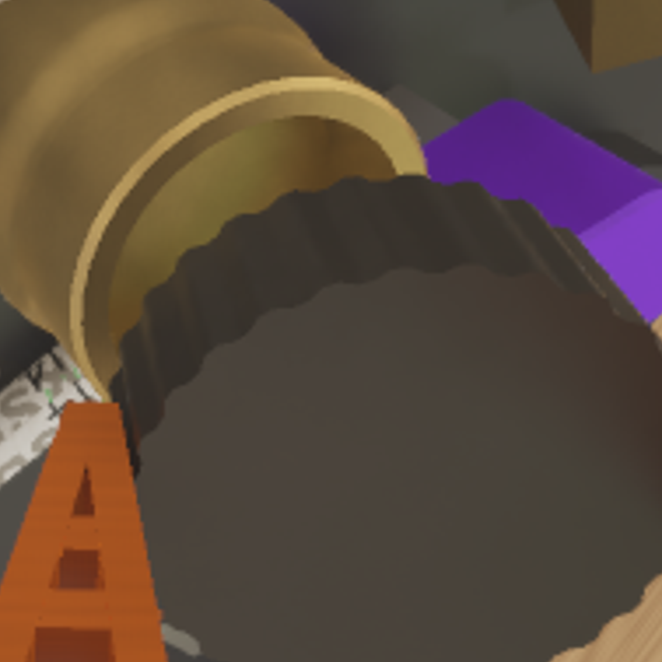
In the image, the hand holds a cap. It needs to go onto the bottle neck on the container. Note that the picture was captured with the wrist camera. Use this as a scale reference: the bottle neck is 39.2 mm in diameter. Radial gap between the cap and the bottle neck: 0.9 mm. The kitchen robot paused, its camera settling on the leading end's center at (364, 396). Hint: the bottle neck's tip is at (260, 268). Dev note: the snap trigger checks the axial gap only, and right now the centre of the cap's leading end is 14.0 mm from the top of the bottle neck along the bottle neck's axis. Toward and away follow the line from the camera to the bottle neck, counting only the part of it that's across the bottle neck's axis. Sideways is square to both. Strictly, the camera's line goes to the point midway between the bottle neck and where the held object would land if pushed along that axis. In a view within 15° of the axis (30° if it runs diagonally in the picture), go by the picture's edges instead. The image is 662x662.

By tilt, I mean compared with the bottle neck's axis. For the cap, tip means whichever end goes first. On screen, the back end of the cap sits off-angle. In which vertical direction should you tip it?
Up
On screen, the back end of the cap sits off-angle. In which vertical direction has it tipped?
Down
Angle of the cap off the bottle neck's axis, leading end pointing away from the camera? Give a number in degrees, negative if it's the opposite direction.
15
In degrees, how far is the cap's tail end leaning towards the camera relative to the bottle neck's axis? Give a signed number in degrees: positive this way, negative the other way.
15
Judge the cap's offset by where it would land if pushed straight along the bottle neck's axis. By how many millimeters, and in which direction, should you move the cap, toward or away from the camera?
5.3 mm toward the camera
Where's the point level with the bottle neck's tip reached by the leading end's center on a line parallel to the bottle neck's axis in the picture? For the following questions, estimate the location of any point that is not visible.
(274, 308)
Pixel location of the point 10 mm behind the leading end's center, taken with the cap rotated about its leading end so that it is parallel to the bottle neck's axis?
(440, 470)
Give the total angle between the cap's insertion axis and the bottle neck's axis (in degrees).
21 degrees
